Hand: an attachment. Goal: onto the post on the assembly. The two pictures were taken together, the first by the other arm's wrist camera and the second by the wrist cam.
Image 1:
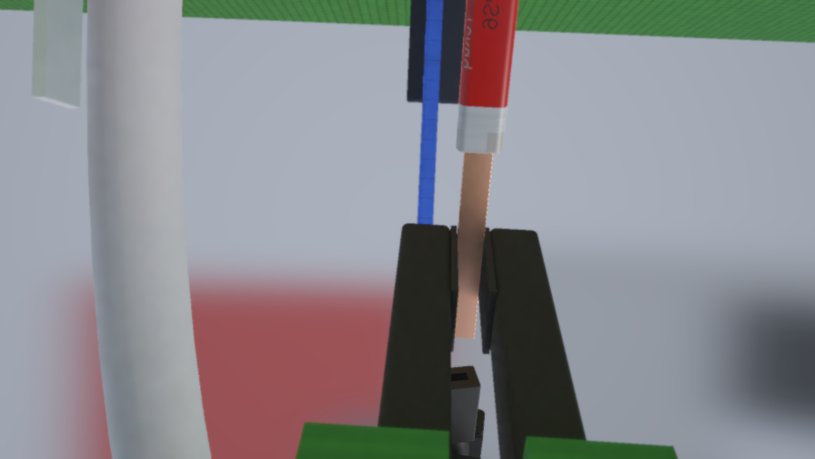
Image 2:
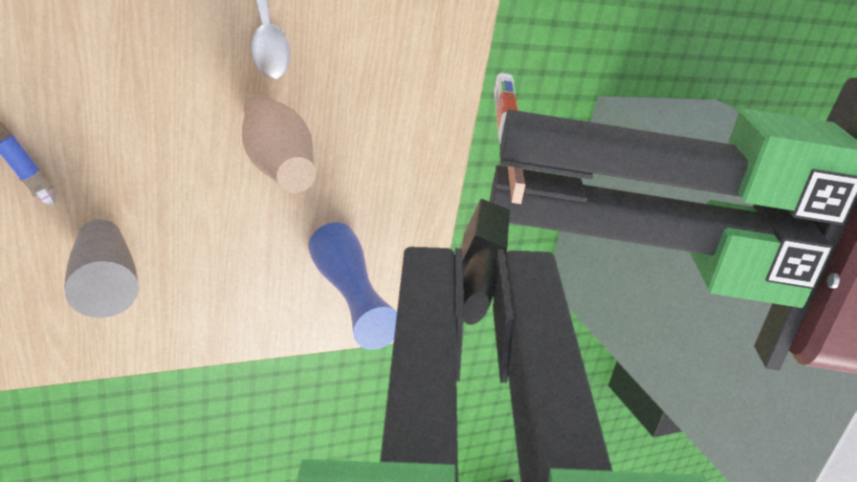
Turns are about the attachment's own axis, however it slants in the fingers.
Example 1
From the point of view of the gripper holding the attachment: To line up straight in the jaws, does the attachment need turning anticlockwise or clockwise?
anticlockwise
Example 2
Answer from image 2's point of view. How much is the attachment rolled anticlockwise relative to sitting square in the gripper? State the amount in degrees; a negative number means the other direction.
-19
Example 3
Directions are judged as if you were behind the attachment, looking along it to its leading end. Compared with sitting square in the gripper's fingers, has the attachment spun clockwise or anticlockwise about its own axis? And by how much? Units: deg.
19° clockwise
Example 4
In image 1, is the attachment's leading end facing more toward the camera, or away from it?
toward
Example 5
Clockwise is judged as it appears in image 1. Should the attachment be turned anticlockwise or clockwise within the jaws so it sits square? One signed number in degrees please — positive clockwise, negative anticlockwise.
19
